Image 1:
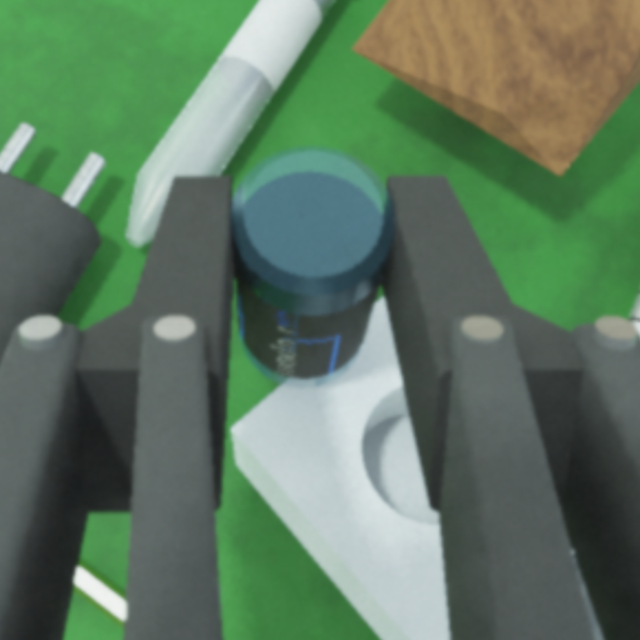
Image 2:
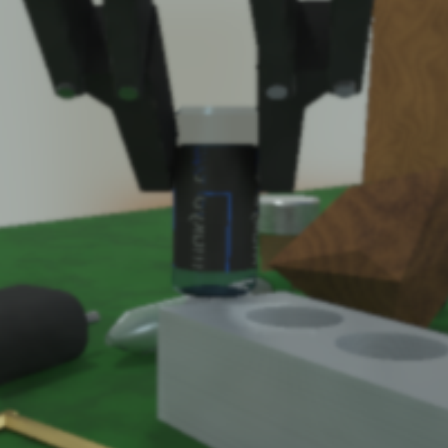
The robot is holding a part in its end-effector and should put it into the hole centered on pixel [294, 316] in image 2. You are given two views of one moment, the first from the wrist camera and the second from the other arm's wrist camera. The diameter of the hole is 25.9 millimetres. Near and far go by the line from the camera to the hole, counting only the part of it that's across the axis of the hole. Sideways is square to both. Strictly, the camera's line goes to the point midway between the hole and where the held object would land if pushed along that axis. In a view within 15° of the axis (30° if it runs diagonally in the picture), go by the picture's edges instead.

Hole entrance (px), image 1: [431, 450]
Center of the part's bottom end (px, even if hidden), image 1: [301, 328]
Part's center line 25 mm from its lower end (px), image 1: [306, 280]
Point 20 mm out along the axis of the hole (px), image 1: [449, 424]
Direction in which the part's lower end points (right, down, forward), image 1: [0.00, 0.48, 0.88]
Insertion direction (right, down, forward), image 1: [0.00, 0.48, 0.88]
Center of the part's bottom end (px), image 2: [213, 291]
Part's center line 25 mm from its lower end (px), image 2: [215, 204]
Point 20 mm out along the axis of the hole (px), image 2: [297, 240]
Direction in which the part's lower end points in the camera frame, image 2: [0.00, 0.96, 0.27]
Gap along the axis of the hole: 1 mm
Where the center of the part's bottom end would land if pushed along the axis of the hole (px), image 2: [213, 296]
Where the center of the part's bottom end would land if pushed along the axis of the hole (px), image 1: [301, 330]

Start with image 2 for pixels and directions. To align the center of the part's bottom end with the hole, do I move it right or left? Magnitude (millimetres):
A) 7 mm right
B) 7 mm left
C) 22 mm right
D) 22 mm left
C

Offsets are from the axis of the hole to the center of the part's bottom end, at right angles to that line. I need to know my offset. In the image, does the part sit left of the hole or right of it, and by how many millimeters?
Left of it, 22 mm

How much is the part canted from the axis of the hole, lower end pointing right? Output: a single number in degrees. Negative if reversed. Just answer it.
0

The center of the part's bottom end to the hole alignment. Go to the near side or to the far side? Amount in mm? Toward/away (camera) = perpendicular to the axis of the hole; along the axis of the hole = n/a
24 mm to the near side

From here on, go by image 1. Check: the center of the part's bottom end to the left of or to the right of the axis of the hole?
Left

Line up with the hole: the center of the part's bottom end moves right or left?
Right
